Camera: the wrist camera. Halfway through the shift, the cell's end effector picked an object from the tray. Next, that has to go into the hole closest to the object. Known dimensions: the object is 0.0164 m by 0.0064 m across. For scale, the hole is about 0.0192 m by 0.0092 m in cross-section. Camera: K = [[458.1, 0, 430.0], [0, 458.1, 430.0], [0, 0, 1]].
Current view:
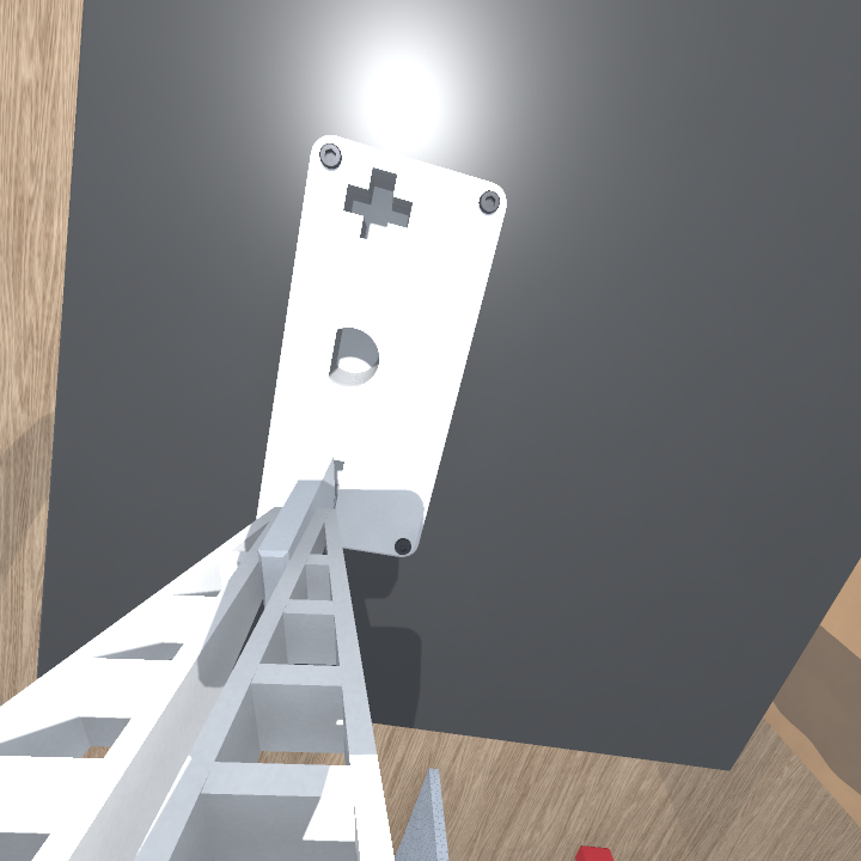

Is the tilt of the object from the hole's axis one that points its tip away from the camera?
No
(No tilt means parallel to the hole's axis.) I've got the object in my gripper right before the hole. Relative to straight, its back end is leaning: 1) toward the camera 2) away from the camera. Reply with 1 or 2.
2
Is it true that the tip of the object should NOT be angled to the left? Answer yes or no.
no
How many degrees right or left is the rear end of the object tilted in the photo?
4° left.
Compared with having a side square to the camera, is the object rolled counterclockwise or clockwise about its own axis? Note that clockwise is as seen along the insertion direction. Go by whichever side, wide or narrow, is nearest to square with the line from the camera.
Counterclockwise
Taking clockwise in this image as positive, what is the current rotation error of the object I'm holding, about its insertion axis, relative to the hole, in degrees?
-11°
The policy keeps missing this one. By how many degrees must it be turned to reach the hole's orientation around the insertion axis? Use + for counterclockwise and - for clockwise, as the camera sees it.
-11°
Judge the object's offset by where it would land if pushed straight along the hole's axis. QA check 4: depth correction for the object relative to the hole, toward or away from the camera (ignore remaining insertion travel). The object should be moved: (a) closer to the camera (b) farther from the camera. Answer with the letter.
b
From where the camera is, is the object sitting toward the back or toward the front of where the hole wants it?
front
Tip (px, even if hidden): [324, 477]
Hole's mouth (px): [325, 486]
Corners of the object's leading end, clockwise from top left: [316, 456], [331, 456], [332, 498], [318, 497]
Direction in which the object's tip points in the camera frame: [0.00, -0.36, 0.93]
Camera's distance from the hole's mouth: 15.4 cm
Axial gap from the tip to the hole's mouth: 3.6 mm
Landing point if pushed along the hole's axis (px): [326, 473]
